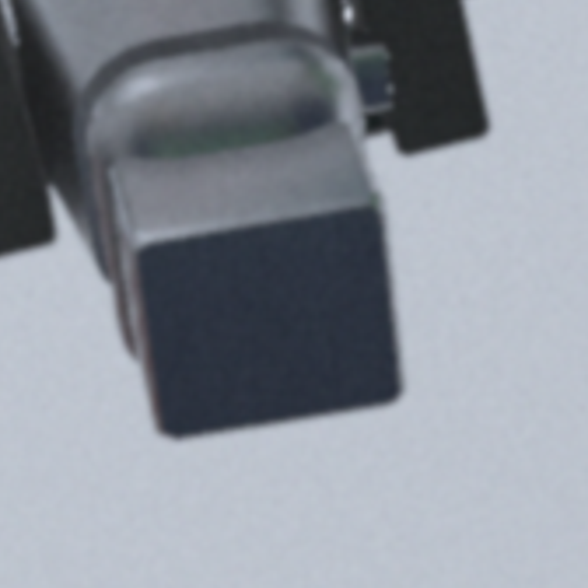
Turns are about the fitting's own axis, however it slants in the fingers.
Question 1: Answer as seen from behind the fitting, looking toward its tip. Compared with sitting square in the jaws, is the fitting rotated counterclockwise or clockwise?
counterclockwise
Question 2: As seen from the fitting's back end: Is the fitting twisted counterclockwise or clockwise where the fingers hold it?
counterclockwise
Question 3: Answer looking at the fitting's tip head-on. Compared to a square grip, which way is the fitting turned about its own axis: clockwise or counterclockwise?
clockwise
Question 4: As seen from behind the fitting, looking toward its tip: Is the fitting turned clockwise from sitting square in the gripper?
no
